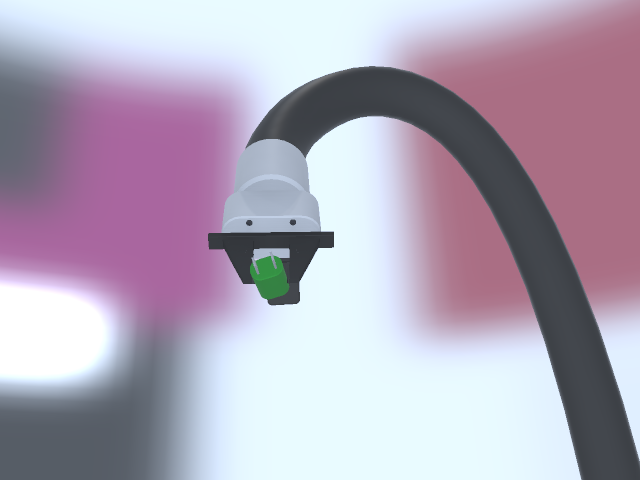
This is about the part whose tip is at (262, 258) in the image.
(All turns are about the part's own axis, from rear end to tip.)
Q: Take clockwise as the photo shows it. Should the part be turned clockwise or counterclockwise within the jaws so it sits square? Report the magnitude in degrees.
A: Clockwise, 16°
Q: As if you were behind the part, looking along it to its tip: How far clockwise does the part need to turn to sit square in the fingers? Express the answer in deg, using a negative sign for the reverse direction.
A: -16
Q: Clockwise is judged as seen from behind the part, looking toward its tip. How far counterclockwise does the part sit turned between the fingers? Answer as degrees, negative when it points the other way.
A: -16
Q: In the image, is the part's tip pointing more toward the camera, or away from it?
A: Toward
